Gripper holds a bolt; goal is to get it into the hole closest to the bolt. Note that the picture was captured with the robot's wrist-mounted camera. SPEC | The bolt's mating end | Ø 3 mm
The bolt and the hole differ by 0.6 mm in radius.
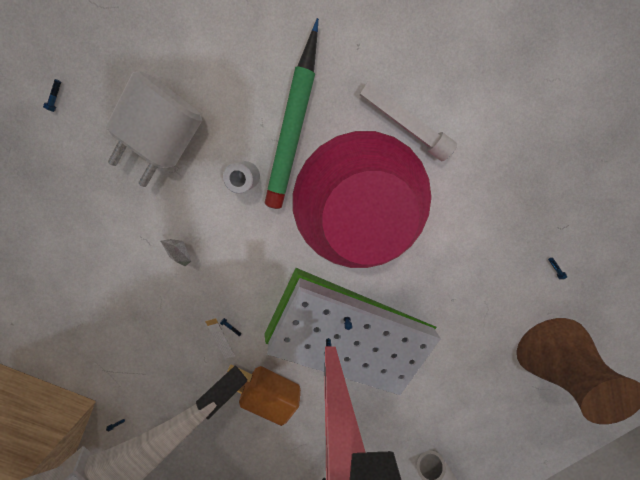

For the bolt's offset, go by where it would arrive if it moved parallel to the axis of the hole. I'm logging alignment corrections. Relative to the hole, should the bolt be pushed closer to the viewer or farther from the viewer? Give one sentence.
It should be pushed closer to the viewer.
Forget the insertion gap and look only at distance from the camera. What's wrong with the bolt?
Too far from the camera.
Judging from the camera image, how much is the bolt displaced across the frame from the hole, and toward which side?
1.0 mm toward the left
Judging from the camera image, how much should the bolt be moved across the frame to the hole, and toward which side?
1.0 mm toward the right
